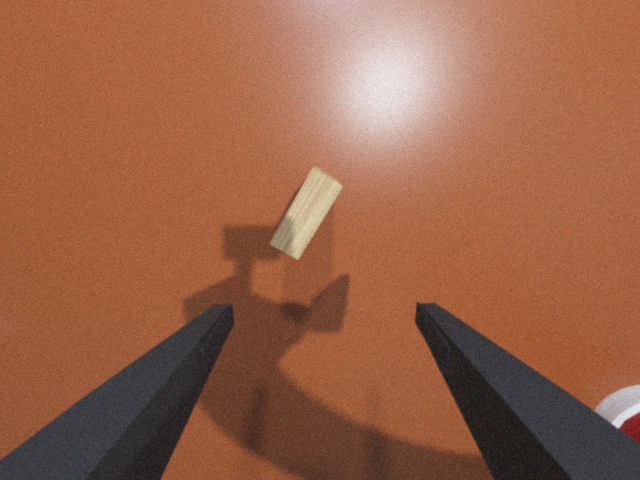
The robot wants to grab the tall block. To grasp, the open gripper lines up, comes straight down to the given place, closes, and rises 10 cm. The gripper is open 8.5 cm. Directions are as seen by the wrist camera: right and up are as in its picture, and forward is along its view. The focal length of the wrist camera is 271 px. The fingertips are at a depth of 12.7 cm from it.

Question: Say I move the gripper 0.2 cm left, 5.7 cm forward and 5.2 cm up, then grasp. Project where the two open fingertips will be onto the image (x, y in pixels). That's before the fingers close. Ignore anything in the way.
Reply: [258, 213] and [383, 212]

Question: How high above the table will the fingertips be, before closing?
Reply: 5.0 cm

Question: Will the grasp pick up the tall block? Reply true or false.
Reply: true

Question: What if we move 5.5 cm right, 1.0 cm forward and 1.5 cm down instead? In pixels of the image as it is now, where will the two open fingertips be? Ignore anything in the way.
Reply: [348, 338] and [518, 337]

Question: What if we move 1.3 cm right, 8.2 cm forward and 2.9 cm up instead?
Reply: [284, 246] and [395, 245]

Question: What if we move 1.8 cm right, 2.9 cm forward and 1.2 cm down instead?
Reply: [281, 320] and [430, 319]

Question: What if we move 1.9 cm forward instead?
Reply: [244, 303] and [403, 302]
